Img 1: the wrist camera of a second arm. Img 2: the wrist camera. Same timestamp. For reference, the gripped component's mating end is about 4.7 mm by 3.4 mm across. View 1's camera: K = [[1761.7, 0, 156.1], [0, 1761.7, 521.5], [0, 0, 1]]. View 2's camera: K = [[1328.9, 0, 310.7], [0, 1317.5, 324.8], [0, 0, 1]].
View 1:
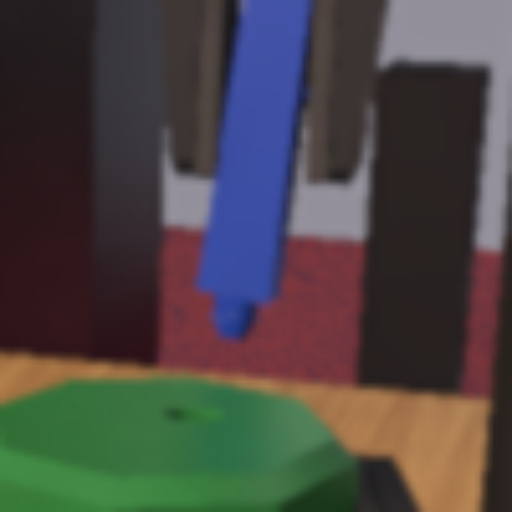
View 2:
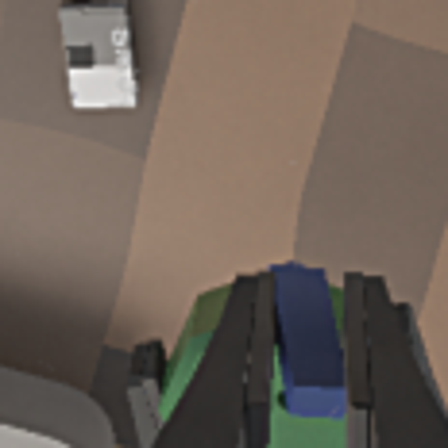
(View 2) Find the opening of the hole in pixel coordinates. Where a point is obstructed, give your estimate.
x=293, y=399
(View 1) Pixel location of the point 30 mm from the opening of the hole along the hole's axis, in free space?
x=204, y=87
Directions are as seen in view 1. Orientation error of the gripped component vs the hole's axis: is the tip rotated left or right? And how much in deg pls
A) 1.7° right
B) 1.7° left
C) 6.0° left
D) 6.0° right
C
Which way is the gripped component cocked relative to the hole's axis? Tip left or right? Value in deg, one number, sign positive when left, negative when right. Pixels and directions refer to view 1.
6.0
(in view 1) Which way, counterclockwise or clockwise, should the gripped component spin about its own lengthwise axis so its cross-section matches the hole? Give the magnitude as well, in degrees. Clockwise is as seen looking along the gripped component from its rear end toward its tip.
Can't tell exactly from this view: somewhere between 9.0° clockwise and 27.0° counterclockwise. A closer look or another angle would help.
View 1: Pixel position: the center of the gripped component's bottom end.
x=232, y=336
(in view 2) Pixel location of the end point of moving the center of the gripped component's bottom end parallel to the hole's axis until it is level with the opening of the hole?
x=292, y=262
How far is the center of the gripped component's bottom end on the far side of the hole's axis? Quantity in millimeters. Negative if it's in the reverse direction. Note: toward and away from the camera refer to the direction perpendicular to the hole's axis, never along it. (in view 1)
23.4
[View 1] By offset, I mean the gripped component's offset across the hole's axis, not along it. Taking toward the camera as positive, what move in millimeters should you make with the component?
23.4 mm
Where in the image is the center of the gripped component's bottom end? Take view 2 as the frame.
x=292, y=267
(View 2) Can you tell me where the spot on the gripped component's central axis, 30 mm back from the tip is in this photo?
x=312, y=371
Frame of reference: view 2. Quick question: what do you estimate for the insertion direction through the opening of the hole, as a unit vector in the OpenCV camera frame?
[0.00, -0.49, 0.87]
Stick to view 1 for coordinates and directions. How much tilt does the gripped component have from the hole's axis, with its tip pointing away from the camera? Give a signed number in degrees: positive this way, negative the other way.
-0.5
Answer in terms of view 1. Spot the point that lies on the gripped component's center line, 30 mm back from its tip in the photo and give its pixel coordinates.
x=275, y=47
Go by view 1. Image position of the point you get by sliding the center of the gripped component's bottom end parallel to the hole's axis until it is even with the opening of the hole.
x=231, y=351
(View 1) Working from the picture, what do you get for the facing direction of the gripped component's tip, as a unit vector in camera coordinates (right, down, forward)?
[-0.13, 0.93, 0.34]
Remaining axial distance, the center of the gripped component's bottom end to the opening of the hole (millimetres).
1.6 mm
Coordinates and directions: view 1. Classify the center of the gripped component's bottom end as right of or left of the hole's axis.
right
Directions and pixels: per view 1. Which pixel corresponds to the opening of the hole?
x=193, y=414
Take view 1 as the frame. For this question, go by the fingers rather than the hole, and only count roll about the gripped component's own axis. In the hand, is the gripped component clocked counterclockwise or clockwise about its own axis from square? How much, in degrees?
Hard to tell from this view: somewhere between 36.0° clockwise and 1.0° clockwise. I'd look again from closer, or from another side.
